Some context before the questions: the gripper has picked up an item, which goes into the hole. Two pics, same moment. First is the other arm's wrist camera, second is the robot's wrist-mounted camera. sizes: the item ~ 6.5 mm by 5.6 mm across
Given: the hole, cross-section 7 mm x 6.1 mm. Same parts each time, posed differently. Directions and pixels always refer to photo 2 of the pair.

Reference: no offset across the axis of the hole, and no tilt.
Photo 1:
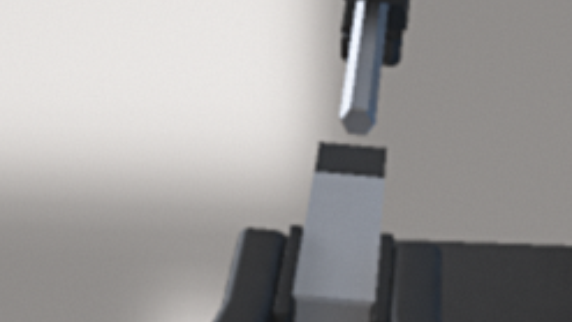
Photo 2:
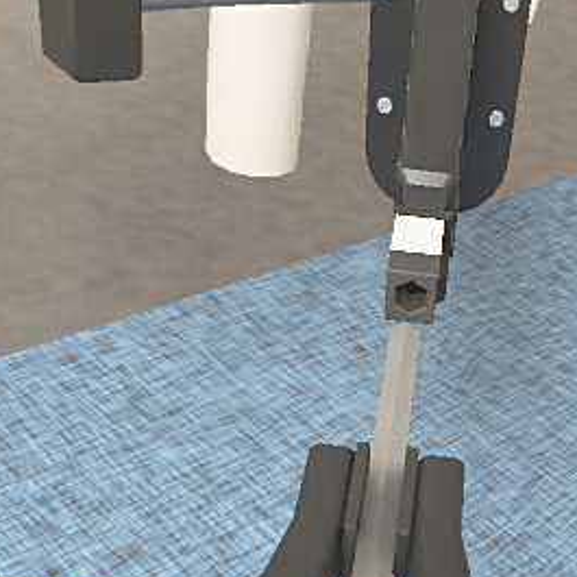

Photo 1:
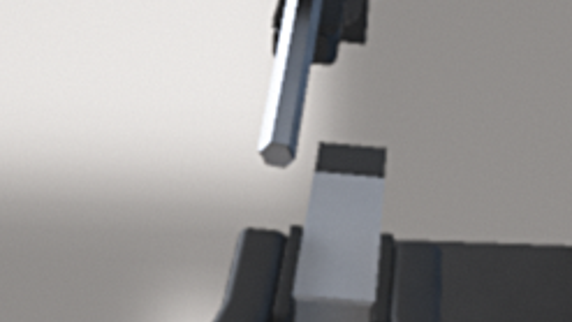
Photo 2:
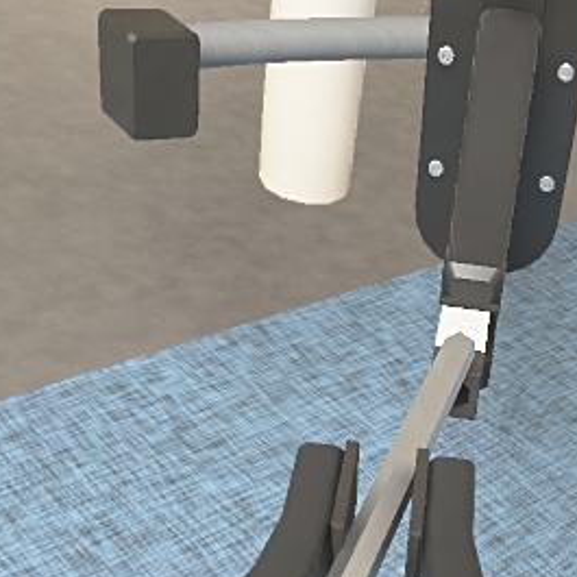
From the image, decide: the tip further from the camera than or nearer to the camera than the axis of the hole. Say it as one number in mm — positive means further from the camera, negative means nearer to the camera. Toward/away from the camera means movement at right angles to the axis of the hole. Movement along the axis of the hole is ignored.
-12.9
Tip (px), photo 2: (460, 345)
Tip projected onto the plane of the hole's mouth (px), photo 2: (461, 339)

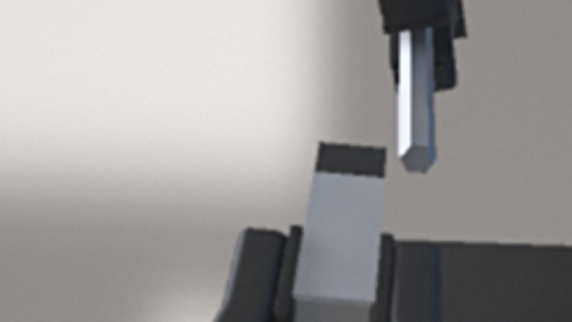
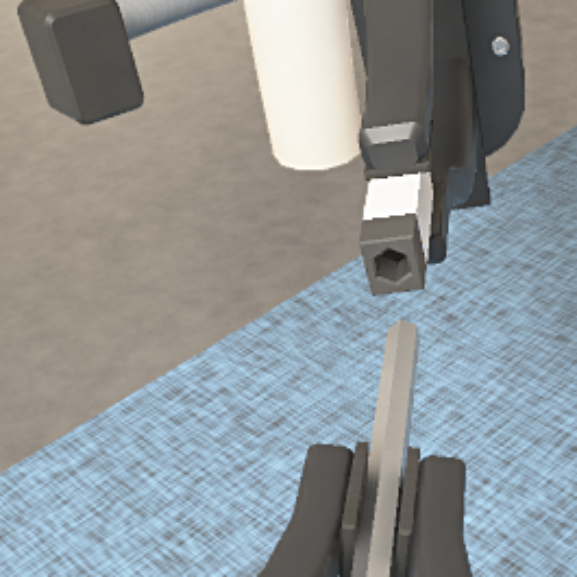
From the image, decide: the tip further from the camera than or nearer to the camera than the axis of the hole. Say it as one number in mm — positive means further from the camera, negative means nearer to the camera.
10.5
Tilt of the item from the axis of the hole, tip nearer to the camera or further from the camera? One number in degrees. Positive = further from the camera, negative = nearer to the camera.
2
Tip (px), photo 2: (404, 333)
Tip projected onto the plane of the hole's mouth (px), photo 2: (405, 318)
